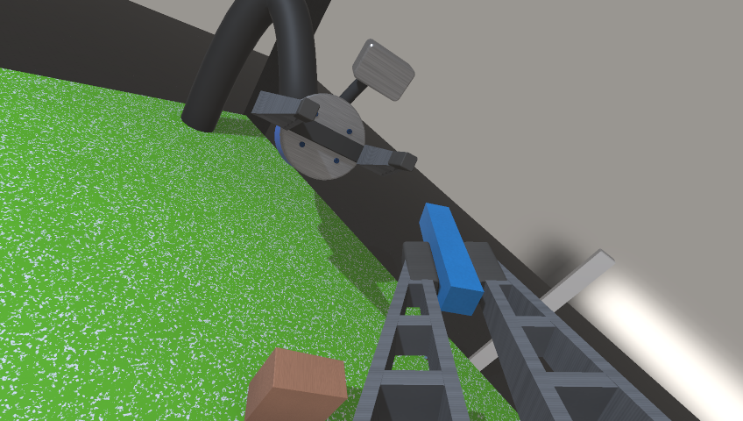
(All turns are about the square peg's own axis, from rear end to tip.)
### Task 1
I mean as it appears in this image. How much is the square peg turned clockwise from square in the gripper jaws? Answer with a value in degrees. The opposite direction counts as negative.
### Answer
+12

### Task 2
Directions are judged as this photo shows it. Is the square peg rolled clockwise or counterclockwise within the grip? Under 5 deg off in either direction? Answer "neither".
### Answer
clockwise

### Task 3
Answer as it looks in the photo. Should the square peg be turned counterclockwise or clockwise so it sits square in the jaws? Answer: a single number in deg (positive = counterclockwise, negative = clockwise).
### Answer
+12

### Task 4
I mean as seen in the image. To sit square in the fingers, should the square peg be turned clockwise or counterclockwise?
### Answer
counterclockwise
